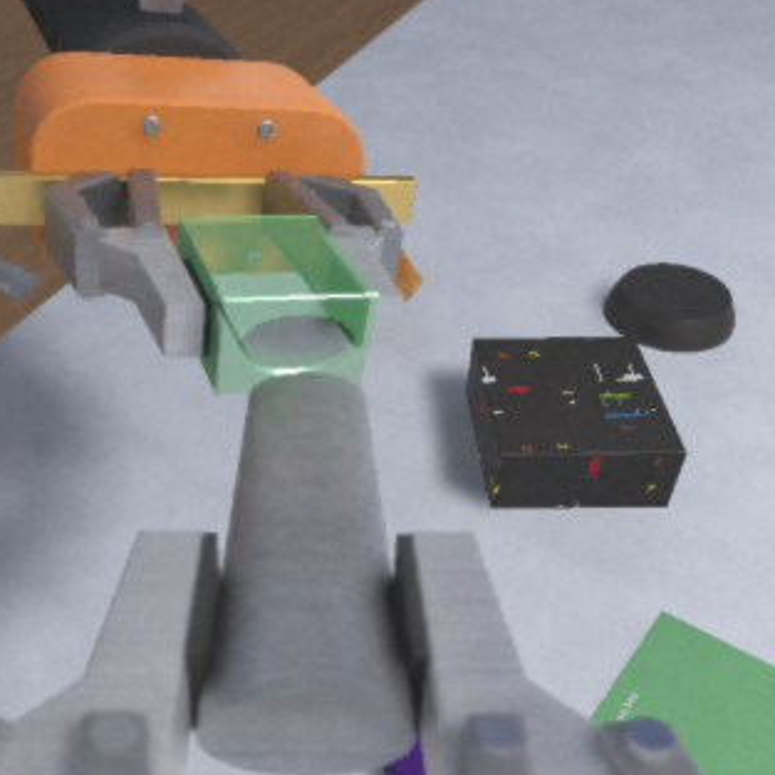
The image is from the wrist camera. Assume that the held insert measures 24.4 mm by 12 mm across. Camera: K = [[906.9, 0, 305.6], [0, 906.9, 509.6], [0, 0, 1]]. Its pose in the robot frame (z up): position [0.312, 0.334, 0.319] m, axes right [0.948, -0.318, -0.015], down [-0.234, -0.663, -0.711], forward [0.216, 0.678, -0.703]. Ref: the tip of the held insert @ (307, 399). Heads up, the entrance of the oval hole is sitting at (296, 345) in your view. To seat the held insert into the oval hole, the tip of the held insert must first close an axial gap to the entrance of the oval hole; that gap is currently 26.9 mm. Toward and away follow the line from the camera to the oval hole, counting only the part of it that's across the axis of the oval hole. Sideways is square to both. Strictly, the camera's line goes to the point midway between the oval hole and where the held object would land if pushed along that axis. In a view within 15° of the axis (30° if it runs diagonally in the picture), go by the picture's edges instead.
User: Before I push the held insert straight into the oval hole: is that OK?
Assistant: No. Swing the held insert's rear end 11° to the right and 20° further from the camera, pivoting on its tip. Turn it 5° clockwise, as seen from its rear end. Shift the held insert 4.1 mm to the right and 6.4 mm further from the camera. Then slide it straight in.

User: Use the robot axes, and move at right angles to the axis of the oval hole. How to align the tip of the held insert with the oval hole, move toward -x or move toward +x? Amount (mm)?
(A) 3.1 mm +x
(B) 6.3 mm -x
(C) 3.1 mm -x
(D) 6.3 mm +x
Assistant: D

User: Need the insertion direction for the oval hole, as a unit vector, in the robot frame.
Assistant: [0.00, 1.00, -0.04]

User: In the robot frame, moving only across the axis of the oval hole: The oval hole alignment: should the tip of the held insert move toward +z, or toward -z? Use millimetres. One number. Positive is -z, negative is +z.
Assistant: 4.2

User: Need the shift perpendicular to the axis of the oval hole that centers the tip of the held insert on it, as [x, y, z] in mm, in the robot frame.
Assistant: [6.3, -0.2, -4.2]

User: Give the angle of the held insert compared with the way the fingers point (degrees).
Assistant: 6°

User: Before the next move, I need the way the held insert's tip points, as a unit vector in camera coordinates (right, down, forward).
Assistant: [0.00, -0.48, 0.88]

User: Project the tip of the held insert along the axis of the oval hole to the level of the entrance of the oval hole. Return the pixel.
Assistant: (269, 334)
